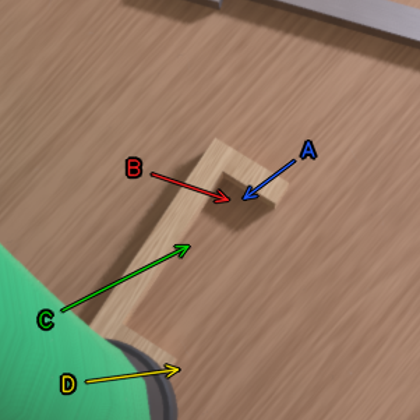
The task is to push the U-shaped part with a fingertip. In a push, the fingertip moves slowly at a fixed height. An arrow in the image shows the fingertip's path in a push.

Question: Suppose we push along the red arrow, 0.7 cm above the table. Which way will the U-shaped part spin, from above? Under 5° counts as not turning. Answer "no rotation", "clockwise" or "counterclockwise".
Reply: clockwise
